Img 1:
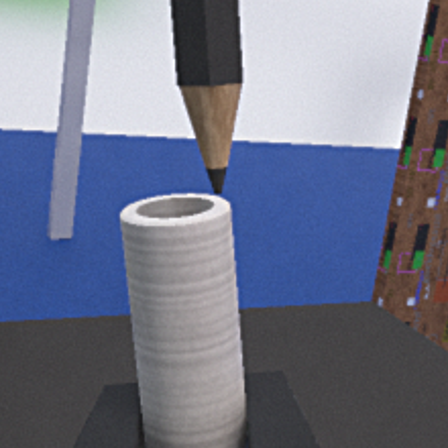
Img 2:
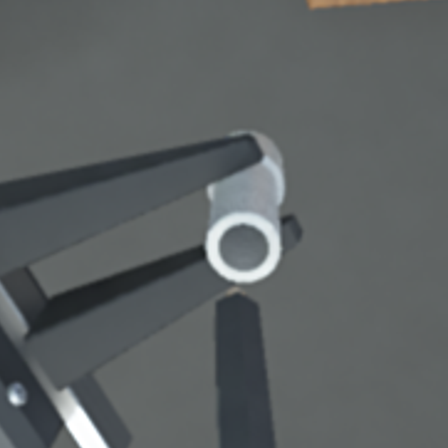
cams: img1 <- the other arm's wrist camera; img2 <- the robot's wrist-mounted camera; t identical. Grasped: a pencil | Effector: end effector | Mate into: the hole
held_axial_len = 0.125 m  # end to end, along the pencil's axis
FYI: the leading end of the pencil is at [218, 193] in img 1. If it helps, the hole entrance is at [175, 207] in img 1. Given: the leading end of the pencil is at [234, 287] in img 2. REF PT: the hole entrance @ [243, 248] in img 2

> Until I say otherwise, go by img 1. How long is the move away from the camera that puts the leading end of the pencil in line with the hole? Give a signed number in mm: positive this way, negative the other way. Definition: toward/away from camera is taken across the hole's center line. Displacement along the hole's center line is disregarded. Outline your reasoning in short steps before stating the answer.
Img 1: leading end at [218, 193], hole at [175, 207]
Img 2: leading end at [234, 287], hole at [243, 248]
Let g be the gap along the axis, d the offset away from img 1's camera, and s the offset to the right in img 1
s ≈ 5.6 mm
In img 1 it looks 1.3 mm out along the axis: 0.97 g + 0.26 d - 0.01 s = 1.3
In img 2 it looks -1.5 mm across the axis (right is positive): 0.86 d + 0.51 s = -1.5
Solving: g = 2.8 mm, d = -5.1 mm
Answer: 5.1
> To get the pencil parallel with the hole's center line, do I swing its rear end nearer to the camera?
Yes
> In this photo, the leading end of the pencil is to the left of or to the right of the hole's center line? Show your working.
Leading end at [218, 193], hole at [175, 207]
Gap along the axis ≈ 2.7 mm
Pushed straight in, it lands at [219, 214]
Its miss has a component of 43.8 px to the right
Scale that way ≈ 7.77 px/mm
Offset = 43.8 / 7.77 = 5.6 mm
Answer: Right
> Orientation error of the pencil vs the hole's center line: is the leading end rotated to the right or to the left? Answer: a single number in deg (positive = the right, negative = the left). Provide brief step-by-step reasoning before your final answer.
Leading end at [218, 193]
20 mm back along its center line: [207, 32]
If it were straight, that would be at [205, 33]
The difference has a component of 2.1 px to the right
At about 8.29 px/mm, that's 2.1 / 8.29 = 0.3 mm
Its rear end leans asin(0.3 / 20) = 1° that way, so its leading end points to the left
Answer: -1
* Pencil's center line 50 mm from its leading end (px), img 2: [242, 396]
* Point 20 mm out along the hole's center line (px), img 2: [242, 284]
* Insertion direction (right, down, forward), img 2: [-0.13, -0.45, 0.88]
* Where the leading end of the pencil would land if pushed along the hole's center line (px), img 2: [234, 282]
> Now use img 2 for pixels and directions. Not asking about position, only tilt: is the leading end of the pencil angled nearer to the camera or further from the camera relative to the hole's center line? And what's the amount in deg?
Further, 1°
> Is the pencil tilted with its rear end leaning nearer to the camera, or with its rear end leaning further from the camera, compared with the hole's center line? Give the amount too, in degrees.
Nearer, 1°
